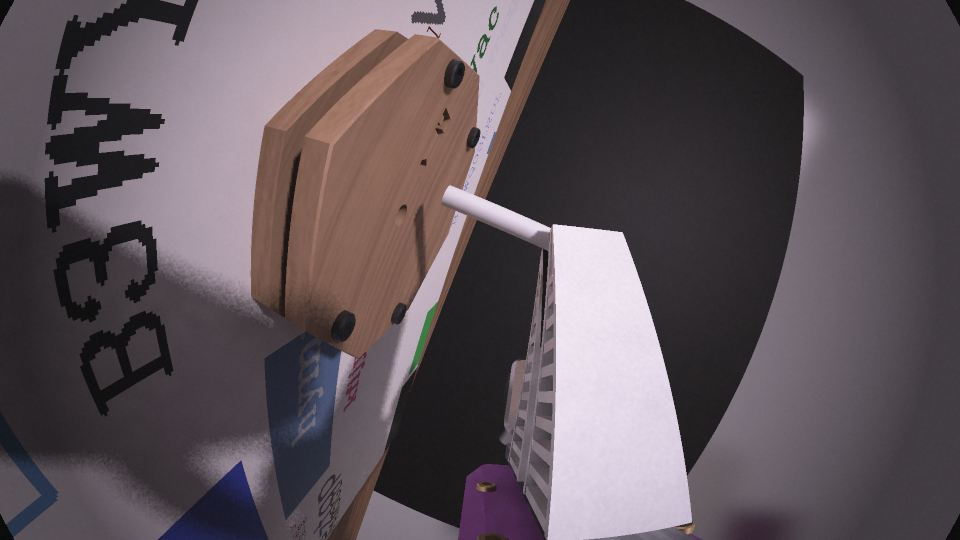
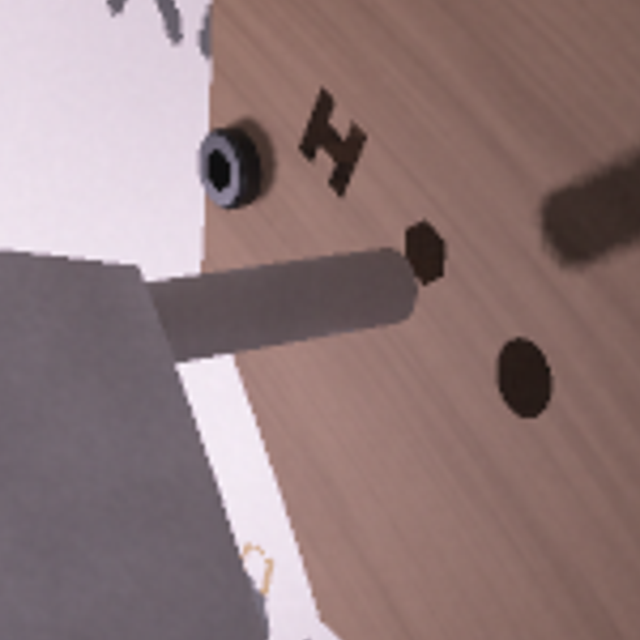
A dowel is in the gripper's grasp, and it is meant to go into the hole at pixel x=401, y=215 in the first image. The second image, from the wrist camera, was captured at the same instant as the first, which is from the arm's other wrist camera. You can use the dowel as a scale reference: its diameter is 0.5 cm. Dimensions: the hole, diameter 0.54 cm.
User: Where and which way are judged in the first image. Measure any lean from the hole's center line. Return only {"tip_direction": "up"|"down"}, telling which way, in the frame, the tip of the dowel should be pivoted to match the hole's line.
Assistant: {"tip_direction": "down"}
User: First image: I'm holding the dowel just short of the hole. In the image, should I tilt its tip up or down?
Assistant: Down
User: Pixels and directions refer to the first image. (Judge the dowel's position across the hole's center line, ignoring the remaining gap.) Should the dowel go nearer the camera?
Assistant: Yes
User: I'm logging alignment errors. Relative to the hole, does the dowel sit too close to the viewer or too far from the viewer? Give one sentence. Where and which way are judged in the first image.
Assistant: It sits too far from the viewer.
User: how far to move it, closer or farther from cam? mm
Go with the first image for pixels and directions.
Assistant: closer, 3 mm
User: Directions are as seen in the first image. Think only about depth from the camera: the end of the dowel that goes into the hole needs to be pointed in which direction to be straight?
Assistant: Away from the camera
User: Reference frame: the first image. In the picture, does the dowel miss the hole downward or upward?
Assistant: It misses upward in the picture.
